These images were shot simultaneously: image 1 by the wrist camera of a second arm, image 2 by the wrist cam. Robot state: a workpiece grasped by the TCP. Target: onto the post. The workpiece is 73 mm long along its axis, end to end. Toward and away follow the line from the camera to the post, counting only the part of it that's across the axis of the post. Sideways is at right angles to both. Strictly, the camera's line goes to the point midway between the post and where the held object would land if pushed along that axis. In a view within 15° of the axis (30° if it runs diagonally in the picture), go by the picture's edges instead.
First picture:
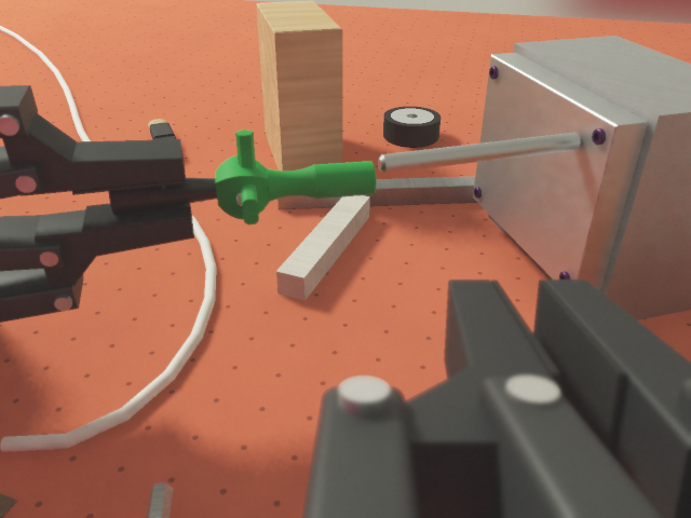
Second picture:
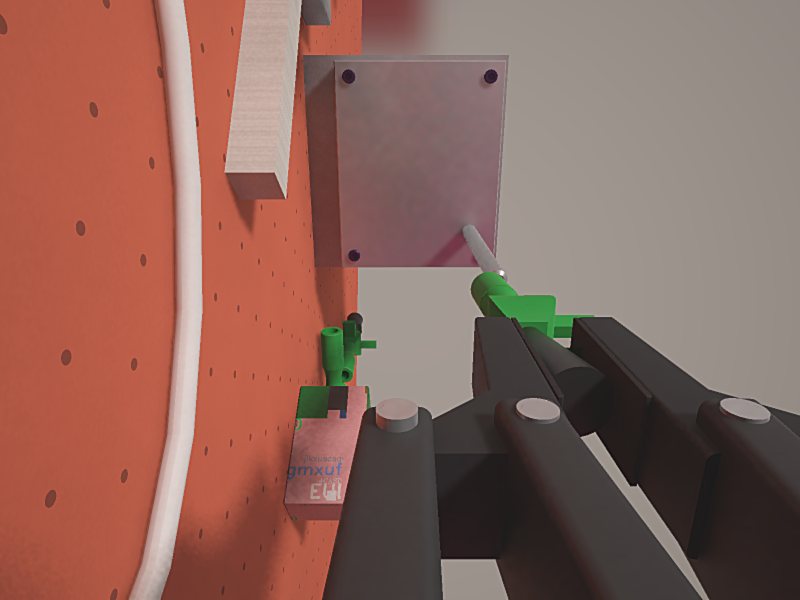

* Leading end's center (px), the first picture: [372, 177]
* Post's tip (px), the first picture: [379, 164]
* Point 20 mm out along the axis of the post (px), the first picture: [313, 172]
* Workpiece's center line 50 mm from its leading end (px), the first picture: [199, 189]
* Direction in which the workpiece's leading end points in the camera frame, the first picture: [0.98, -0.09, 0.16]
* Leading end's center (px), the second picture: [488, 288]
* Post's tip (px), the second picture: [498, 280]
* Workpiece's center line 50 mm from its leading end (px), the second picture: [534, 348]
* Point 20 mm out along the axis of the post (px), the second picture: [512, 304]
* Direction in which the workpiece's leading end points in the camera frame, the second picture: [-0.01, -0.24, 0.97]
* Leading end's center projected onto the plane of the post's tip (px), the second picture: [486, 286]
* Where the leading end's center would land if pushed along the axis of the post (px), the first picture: [380, 176]
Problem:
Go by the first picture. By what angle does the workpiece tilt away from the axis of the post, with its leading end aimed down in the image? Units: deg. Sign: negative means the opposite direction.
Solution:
3
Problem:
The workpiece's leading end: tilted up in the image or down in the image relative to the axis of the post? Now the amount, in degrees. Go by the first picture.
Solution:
Down, 3 degrees
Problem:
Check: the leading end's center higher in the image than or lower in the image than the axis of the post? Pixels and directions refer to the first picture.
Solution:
Lower
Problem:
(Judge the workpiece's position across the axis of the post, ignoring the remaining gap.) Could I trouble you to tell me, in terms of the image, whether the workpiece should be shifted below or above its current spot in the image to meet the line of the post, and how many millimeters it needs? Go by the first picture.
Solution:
Above, 3.6 mm
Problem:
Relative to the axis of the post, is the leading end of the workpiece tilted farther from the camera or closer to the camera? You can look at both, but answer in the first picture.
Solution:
Closer
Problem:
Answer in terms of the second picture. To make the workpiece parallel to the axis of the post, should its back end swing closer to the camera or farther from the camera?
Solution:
Farther
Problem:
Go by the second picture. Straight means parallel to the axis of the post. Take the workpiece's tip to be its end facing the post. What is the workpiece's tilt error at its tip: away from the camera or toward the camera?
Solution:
The tip is off by 4° away from the camera.
